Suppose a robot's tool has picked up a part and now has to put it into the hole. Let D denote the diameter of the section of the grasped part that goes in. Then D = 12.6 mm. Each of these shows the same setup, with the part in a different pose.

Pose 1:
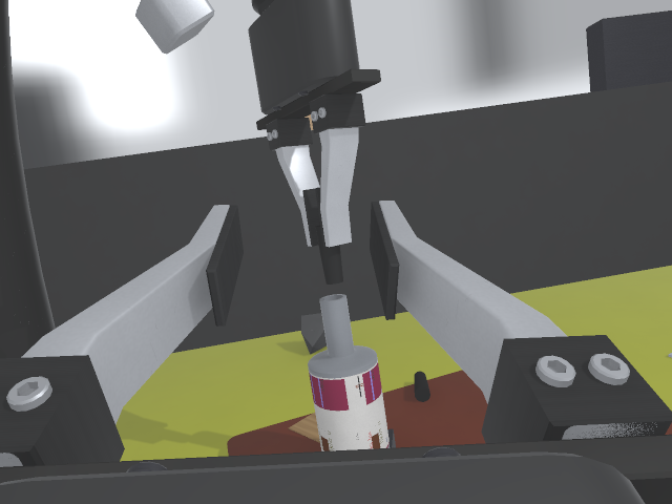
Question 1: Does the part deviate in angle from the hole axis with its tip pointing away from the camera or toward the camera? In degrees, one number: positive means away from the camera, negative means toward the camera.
0
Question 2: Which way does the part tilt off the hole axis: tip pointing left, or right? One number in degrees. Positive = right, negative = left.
0
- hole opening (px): (332, 297)
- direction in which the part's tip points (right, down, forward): [0.15, 0.98, 0.13]

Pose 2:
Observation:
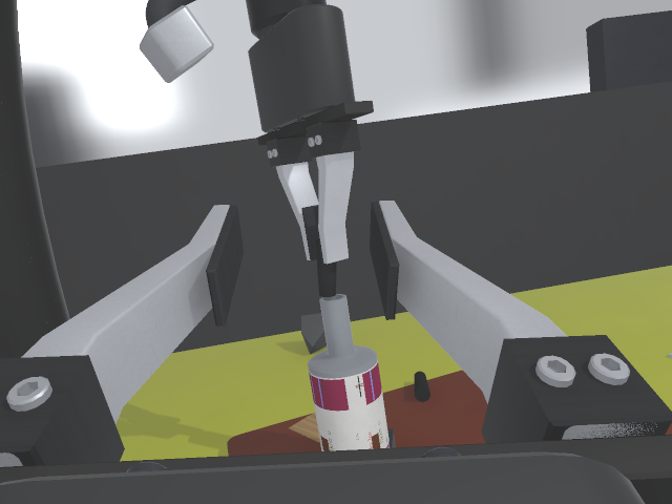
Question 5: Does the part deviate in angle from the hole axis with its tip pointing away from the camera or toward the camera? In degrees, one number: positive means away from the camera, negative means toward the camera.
5
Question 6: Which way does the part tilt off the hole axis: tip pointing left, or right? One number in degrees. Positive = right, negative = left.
-7
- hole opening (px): (332, 297)
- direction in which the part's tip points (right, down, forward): [0.02, 0.98, 0.22]

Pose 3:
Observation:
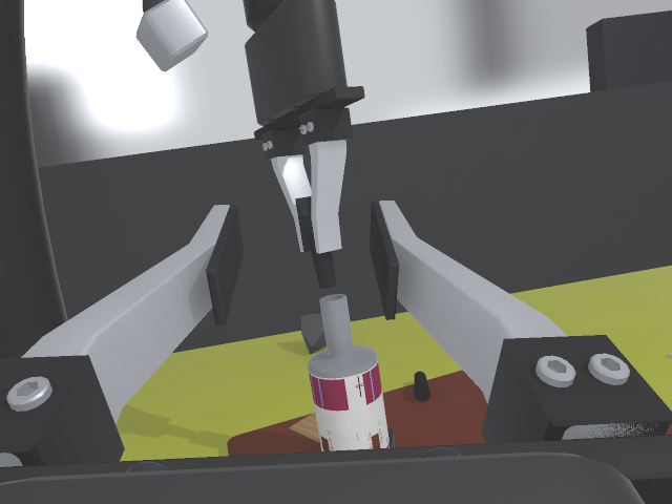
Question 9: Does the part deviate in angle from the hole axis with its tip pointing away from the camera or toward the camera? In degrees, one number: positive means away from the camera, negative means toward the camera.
-4
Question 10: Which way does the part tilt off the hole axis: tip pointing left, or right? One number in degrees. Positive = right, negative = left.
3
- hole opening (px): (332, 297)
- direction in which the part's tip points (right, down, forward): [0.19, 0.98, 0.05]

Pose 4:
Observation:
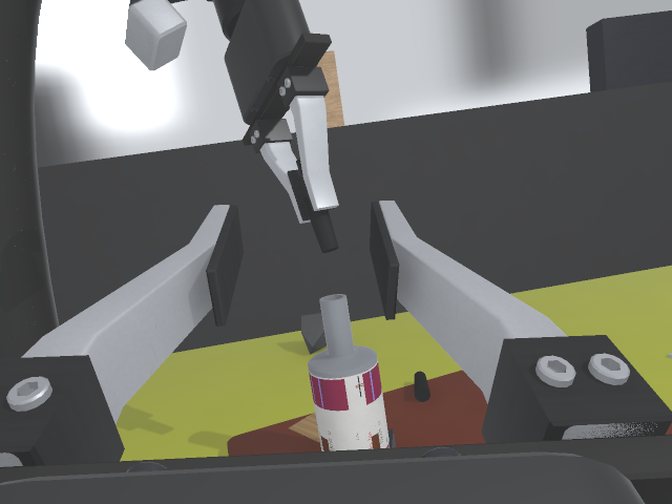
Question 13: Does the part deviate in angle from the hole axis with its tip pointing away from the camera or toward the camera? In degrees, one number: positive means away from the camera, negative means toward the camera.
-17
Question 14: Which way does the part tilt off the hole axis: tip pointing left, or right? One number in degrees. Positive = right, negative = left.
10
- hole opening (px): (332, 297)
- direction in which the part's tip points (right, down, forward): [0.31, 0.94, -0.15]

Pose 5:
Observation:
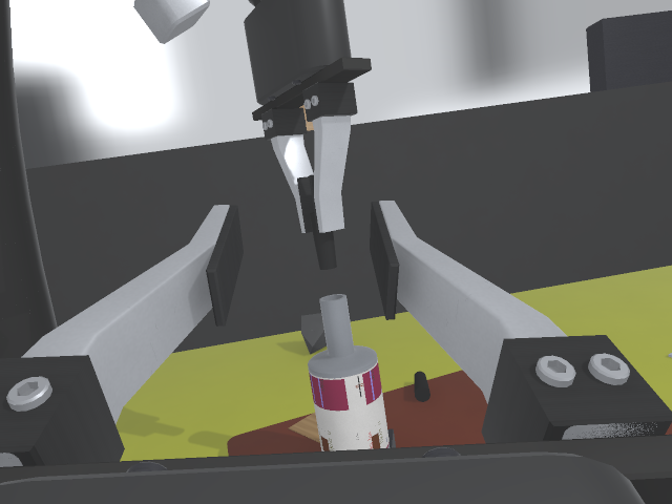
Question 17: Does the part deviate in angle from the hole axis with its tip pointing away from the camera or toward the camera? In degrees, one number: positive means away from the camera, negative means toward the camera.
0
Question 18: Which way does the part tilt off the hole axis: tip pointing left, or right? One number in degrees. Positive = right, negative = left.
0
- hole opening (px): (332, 297)
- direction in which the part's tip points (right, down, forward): [0.15, 0.98, 0.13]

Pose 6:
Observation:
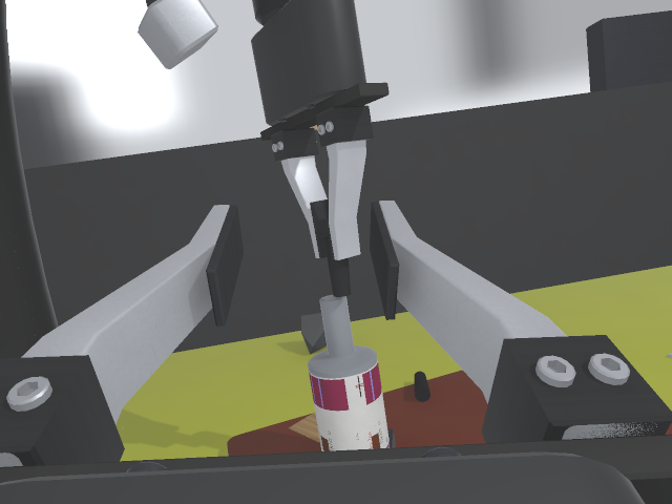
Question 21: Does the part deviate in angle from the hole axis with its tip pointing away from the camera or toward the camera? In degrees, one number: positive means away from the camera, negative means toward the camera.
-1
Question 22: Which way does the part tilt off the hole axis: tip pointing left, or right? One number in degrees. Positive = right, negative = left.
-2
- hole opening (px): (332, 297)
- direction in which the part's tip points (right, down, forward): [0.12, 0.99, 0.12]

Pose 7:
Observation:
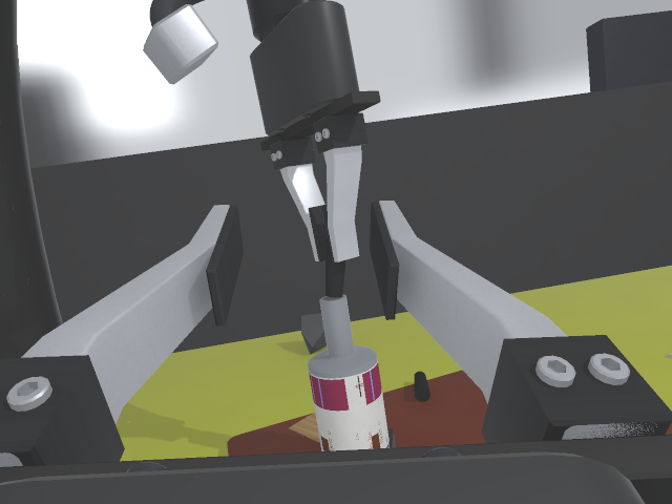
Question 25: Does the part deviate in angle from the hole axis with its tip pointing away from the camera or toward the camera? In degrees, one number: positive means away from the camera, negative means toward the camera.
5
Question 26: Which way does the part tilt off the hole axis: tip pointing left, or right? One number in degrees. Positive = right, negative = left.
-11
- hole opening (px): (332, 297)
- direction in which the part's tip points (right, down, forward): [-0.04, 0.98, 0.21]

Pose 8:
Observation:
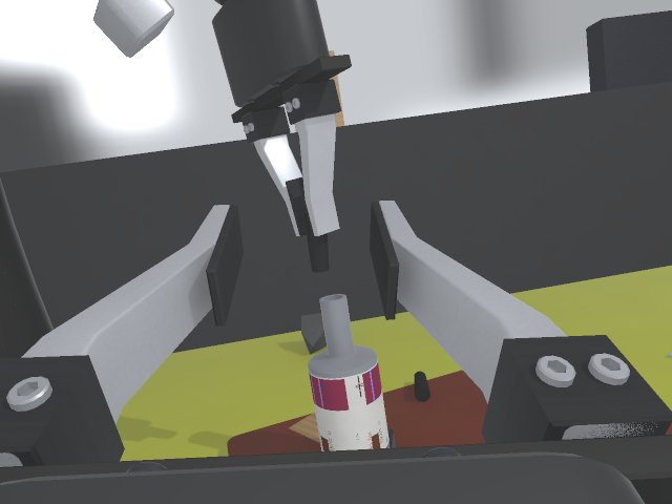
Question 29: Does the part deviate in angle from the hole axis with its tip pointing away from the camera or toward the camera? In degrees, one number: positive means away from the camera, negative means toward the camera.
5
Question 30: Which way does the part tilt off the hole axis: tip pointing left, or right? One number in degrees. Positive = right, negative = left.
-3
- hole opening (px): (332, 297)
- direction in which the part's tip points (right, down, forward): [0.09, 0.97, 0.22]
